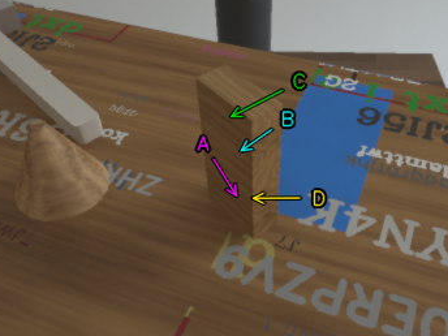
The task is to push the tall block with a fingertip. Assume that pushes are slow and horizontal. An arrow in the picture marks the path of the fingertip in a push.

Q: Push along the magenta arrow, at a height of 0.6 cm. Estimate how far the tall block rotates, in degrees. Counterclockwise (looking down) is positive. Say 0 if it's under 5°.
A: 0
